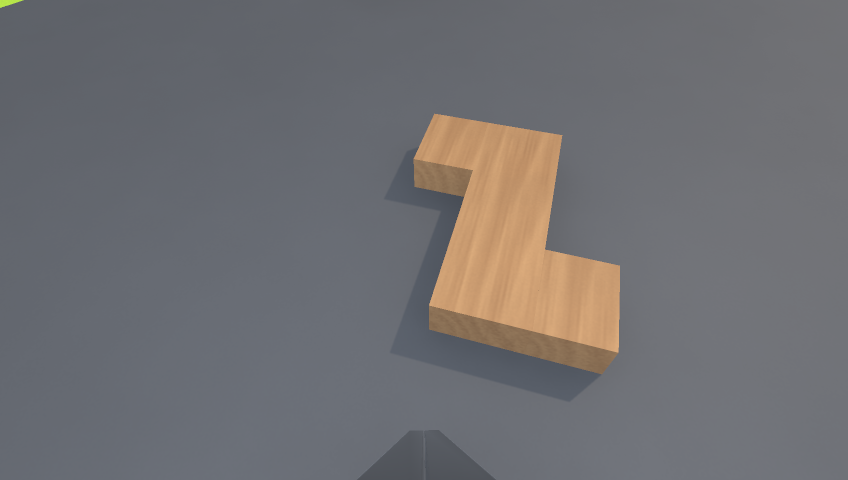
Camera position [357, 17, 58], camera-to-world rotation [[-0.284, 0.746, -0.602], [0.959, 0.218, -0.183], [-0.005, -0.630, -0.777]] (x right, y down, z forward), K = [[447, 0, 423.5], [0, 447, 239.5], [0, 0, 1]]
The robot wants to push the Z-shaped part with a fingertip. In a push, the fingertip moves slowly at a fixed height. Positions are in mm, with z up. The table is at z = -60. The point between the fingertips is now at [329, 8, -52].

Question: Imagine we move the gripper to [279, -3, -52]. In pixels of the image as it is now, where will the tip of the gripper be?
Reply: [435, 262]

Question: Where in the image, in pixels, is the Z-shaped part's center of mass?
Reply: [503, 220]

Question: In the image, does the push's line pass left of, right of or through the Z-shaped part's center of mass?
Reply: Left of it

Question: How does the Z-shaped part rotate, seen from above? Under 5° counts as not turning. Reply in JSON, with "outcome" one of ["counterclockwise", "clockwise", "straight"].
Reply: {"outcome": "clockwise"}

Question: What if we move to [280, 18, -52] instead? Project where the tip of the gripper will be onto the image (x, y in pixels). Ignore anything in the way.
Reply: [502, 282]
